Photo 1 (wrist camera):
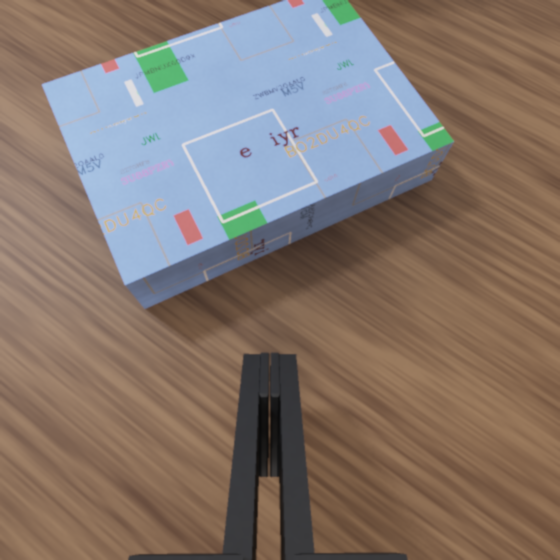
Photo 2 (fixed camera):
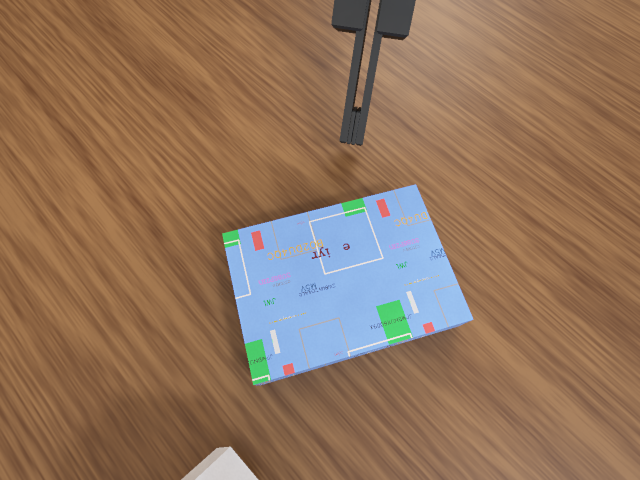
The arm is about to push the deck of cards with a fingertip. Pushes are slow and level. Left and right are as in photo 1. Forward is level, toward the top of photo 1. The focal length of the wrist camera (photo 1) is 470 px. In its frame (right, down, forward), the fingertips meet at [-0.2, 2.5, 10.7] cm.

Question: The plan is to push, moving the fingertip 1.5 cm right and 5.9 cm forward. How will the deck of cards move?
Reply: It slides, and turns counterclockwise by about 20° (seen from above).

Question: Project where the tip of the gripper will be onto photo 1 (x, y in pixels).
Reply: [327, 170]

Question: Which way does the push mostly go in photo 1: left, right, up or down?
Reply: up

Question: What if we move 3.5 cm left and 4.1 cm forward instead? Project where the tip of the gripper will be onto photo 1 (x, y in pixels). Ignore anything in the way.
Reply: [133, 230]

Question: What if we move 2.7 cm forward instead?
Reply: [270, 280]

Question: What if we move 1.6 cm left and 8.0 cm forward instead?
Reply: [217, 106]
